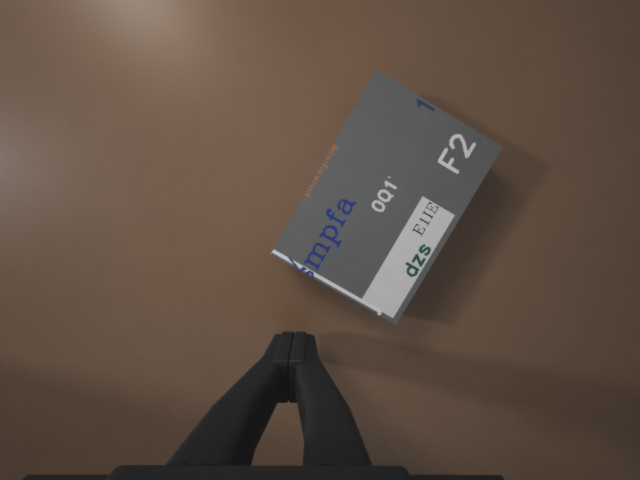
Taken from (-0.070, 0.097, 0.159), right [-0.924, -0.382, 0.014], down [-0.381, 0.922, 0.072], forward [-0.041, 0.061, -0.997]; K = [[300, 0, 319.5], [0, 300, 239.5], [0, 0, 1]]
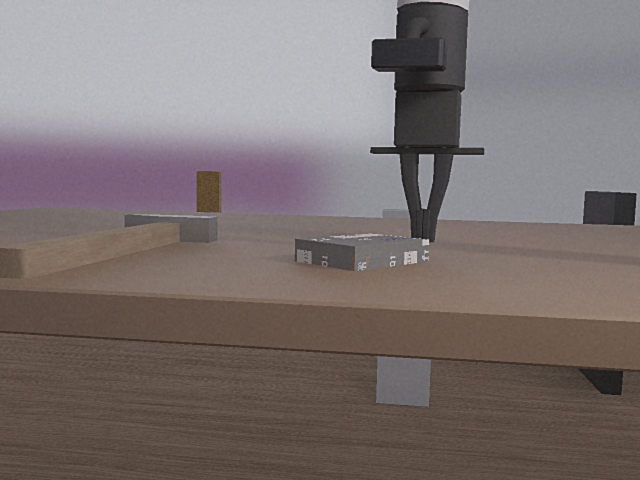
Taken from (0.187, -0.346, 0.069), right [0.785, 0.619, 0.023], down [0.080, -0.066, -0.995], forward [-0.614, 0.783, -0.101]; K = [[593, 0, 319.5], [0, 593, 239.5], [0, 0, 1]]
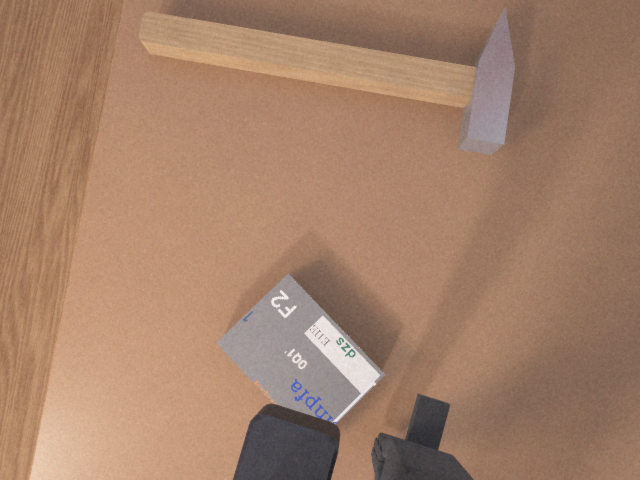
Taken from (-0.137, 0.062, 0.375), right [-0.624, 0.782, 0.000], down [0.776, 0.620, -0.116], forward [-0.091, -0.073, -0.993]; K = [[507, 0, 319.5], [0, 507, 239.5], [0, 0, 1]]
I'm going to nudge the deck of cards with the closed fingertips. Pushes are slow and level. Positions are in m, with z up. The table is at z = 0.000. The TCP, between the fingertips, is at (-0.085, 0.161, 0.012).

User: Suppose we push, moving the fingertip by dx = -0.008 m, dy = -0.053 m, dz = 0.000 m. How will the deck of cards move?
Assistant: It slides along with almost no turn.

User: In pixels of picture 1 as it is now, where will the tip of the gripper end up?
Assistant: (349, 257)

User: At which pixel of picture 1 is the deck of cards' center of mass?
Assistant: (381, 202)

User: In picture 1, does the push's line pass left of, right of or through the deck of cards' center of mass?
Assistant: Through it
